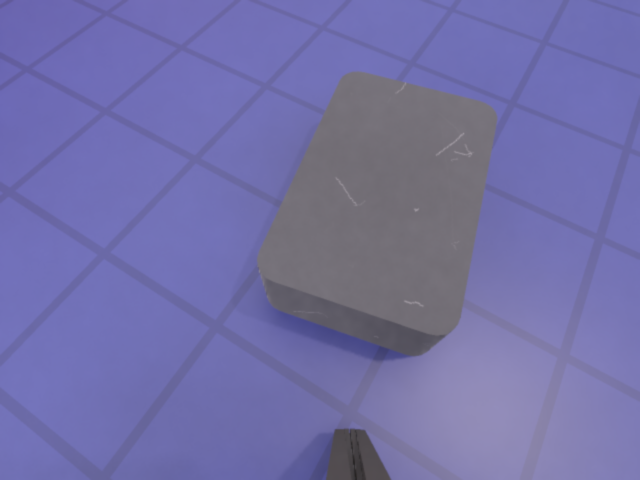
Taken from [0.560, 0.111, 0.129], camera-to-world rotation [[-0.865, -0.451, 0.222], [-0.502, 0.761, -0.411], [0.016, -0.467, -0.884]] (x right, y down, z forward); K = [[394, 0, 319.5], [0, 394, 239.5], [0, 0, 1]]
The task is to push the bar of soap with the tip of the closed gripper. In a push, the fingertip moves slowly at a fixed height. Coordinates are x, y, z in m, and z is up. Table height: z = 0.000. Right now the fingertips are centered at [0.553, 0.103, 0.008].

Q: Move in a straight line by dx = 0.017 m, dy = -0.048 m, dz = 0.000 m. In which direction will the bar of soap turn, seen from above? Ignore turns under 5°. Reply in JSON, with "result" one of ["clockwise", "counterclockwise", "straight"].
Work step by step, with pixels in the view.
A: The push goes from [349, 434] to [373, 268].
In the view, it goes mostly up.
The center of mass is at [383, 201]. Projected to the push's height, it's at [381, 210].
The push's line passes through the center of mass.
Pushing up, through the center of mass, slides it with almost no turn.
Answer: {"result": "straight"}
